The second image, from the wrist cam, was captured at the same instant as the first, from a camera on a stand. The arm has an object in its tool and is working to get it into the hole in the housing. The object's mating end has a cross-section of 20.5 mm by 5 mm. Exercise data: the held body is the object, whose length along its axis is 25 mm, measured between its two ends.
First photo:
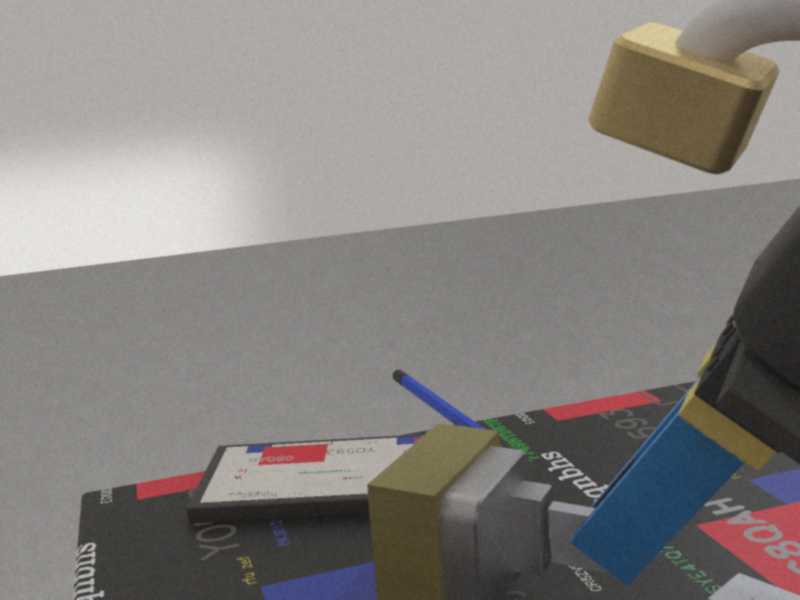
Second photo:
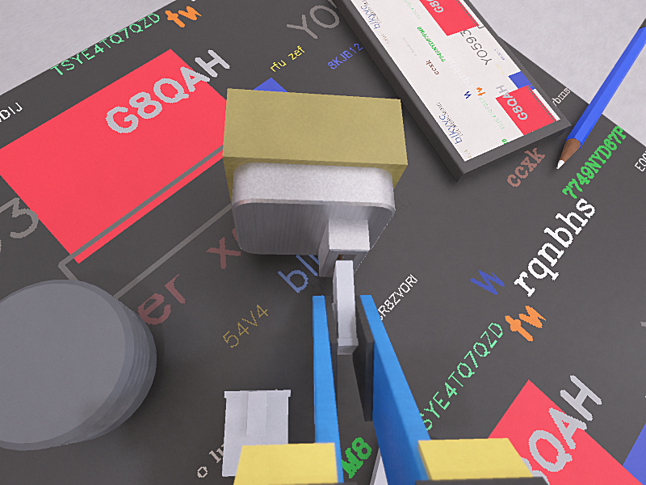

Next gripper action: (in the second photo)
Turn the object 5° clockwise, as seen from its tail end. Then guide it straight in.
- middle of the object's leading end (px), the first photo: (551, 531)
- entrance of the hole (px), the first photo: (546, 530)
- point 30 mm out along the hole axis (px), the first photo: (637, 547)
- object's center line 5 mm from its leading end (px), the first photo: (566, 534)
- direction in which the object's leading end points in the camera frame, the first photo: [-0.88, -0.06, 0.47]
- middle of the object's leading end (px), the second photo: (341, 270)
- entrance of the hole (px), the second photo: (342, 265)
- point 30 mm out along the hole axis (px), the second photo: (346, 361)
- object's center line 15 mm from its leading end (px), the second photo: (343, 316)
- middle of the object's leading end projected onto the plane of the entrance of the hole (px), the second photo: (341, 265)
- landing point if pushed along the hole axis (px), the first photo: (546, 530)
